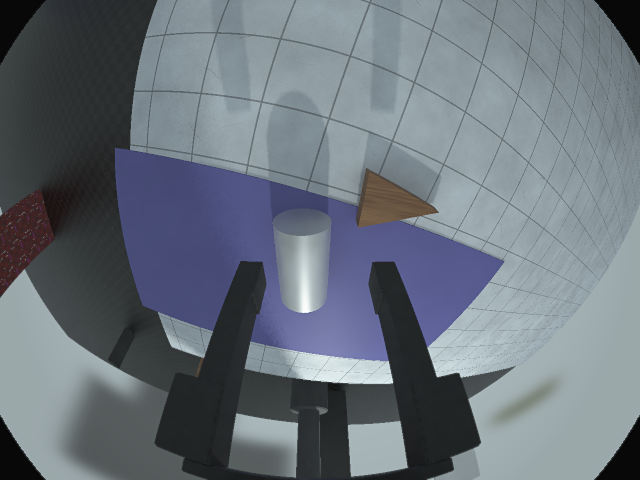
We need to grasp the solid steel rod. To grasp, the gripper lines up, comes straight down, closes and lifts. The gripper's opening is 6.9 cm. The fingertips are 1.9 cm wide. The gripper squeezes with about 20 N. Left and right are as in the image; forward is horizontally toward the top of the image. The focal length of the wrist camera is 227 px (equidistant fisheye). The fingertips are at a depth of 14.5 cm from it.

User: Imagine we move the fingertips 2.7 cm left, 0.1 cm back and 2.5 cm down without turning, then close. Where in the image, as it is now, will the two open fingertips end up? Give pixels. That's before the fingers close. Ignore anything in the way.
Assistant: [237, 251] and [327, 252]

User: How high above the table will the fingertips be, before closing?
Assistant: 2.7 cm

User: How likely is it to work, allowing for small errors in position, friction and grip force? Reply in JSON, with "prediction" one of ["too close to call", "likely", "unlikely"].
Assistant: {"prediction": "too close to call"}
